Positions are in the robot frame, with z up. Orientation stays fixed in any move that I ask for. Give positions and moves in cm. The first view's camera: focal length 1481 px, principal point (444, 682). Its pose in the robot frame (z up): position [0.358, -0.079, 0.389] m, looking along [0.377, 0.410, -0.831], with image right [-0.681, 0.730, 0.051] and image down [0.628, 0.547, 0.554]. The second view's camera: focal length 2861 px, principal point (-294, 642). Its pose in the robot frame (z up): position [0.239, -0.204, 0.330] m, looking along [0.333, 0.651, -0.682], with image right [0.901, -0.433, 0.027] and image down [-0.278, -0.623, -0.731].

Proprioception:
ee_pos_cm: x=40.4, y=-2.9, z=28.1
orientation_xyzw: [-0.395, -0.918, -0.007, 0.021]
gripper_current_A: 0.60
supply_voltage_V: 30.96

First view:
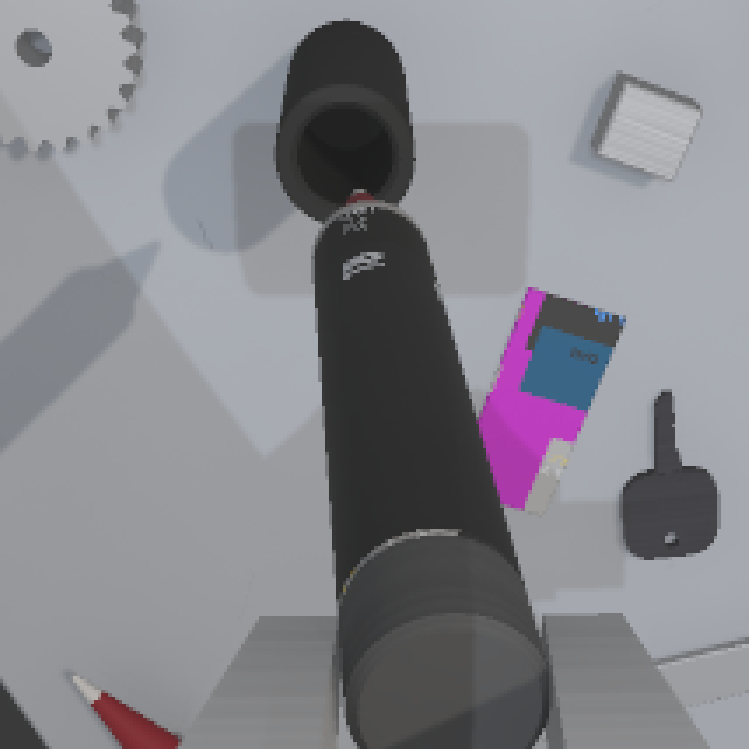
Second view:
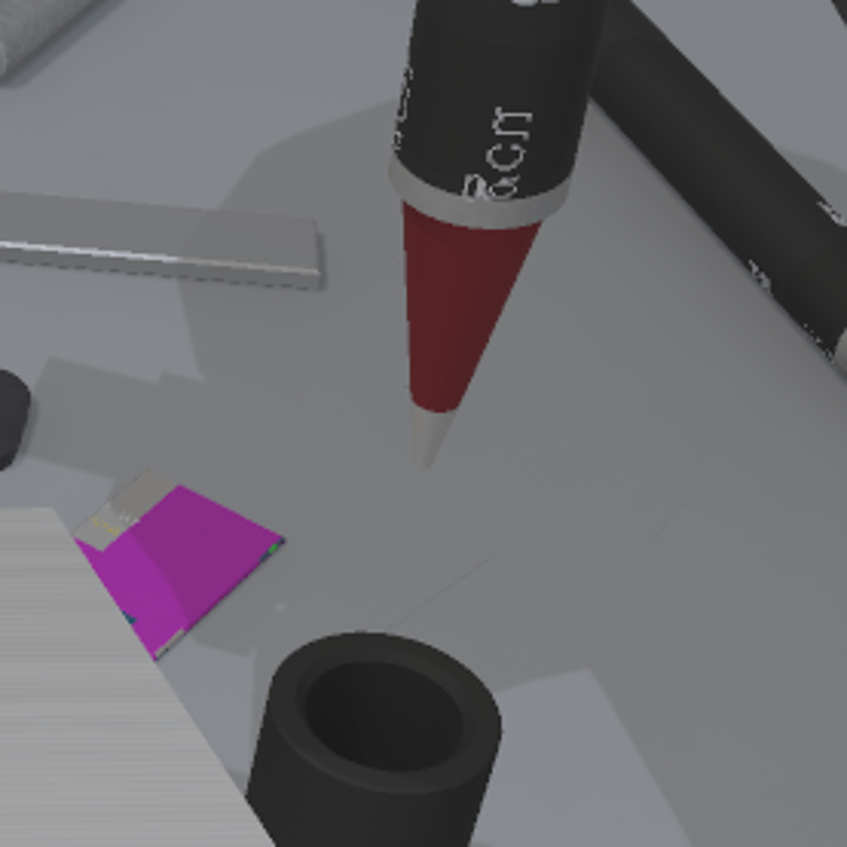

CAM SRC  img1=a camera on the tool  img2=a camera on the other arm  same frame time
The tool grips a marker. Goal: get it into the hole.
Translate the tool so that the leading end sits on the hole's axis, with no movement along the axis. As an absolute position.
x=40.9, y=-2.8, z=28.1

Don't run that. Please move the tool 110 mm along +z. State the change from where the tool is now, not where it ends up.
x=0.0, y=0.0, z=11.0
